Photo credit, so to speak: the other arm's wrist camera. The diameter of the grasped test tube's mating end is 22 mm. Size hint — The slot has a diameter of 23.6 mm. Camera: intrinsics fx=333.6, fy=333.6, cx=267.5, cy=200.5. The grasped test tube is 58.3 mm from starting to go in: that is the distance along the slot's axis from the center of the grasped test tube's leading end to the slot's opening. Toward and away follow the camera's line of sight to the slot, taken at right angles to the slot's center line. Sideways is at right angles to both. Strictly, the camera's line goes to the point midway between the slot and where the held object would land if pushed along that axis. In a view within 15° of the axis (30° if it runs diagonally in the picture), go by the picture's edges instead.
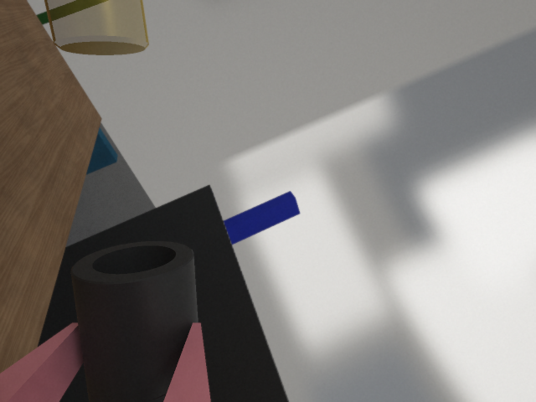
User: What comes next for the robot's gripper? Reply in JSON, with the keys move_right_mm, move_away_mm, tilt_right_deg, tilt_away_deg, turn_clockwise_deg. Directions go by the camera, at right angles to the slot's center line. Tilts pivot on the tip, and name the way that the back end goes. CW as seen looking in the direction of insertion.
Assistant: {"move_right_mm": 2.5, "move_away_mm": 4.2, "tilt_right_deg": 4, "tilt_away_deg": 3, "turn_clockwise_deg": 0}
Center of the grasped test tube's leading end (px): x=104, y=49
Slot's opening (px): x=135, y=258
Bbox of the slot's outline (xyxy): [92, 245, 176, 274]
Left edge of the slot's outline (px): x=92, y=264
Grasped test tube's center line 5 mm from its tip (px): x=100, y=27
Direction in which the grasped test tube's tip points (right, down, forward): [0.06, 0.96, 0.27]
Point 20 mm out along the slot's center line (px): x=129, y=193
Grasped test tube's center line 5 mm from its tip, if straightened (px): x=102, y=27
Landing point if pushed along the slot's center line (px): x=127, y=264
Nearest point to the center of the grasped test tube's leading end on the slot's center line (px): x=115, y=53
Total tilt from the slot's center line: 5 deg
